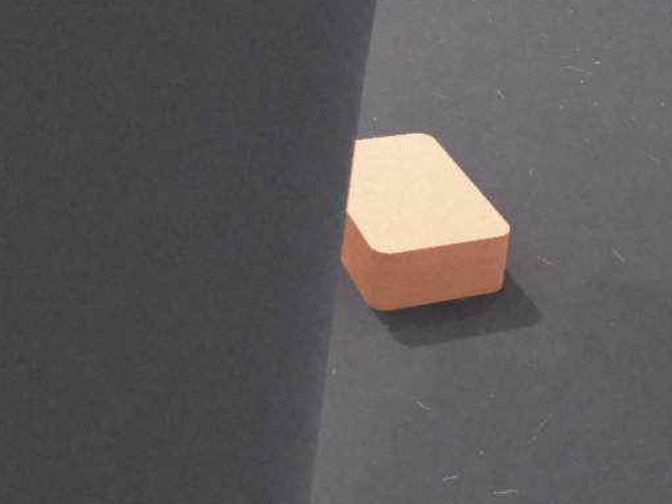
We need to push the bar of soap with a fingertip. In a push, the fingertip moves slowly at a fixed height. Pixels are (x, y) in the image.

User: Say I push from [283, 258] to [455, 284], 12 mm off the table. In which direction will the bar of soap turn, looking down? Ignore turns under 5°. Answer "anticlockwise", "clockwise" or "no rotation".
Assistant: anticlockwise

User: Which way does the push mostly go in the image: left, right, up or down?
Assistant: right
